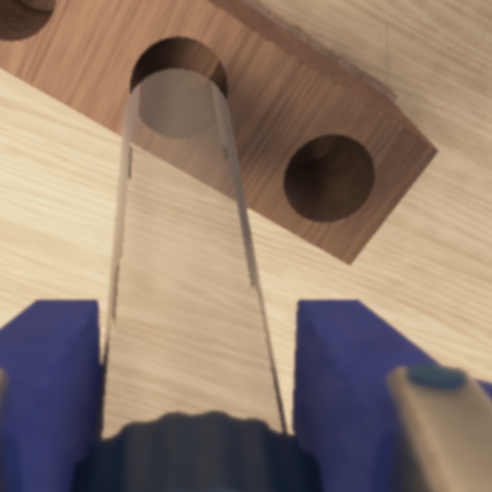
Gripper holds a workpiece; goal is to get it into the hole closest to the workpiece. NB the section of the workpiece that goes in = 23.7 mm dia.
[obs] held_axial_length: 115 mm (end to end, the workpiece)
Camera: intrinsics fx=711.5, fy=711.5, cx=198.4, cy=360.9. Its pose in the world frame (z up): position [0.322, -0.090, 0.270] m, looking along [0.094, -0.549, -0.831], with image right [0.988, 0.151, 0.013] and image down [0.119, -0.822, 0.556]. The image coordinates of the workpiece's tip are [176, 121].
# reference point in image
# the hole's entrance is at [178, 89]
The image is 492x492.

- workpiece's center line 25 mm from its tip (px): [179, 173]
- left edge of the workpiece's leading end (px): [129, 121]
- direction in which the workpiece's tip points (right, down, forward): [-0.04, -0.67, 0.75]
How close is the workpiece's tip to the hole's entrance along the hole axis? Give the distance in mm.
Hard to tell from nearly end-on: probably 14 to 34 mm. A look from the side would settle it.
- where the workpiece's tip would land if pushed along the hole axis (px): [177, 96]
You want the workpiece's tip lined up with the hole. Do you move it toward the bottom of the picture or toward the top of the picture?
up
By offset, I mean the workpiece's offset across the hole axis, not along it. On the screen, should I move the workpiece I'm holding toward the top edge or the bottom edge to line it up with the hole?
top
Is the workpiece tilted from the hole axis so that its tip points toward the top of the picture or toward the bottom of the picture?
up
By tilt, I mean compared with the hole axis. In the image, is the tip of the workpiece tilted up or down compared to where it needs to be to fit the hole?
up
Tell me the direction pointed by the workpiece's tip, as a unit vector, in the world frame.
[-0.05, 0.13, -0.99]
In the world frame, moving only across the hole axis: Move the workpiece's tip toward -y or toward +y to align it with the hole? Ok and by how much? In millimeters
1.8 mm +y
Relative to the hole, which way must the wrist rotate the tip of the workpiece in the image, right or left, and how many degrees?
Right, 2 degrees
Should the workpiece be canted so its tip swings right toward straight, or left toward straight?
Right
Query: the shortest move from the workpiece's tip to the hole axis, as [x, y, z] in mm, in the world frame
[0.0, 1.8, 0.0]
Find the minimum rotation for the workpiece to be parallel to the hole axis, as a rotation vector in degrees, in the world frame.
[-8, -3, 0]
